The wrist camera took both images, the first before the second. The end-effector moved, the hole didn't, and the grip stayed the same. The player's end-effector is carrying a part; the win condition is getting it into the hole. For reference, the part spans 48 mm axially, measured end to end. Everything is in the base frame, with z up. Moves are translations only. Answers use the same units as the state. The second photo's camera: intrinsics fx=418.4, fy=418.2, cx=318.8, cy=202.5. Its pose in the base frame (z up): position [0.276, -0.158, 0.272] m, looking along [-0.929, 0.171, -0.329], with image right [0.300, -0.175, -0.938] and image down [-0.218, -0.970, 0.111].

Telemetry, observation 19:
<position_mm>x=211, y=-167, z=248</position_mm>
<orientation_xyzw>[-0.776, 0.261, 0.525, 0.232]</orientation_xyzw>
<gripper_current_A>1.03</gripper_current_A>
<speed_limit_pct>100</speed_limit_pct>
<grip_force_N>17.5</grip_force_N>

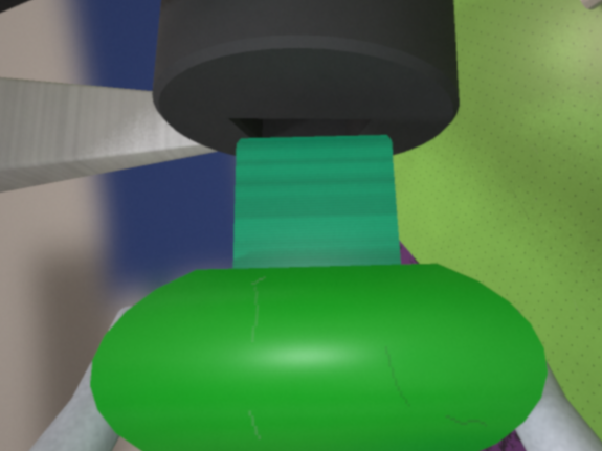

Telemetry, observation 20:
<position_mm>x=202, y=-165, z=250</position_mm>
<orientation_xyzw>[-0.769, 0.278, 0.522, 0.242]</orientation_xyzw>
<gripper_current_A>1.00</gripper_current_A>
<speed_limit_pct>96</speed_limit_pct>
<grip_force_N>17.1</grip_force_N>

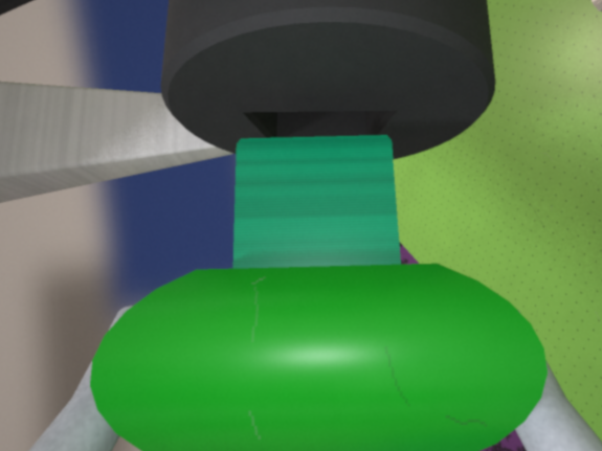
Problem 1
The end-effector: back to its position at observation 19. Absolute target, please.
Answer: x=211, y=-167, z=248
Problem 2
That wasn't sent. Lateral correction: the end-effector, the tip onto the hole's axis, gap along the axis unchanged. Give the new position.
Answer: x=193, y=-166, z=246
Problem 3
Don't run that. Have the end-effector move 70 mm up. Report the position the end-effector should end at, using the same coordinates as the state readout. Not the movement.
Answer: x=202, y=-165, z=320
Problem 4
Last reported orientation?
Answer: [-0.769, 0.278, 0.522, 0.242]
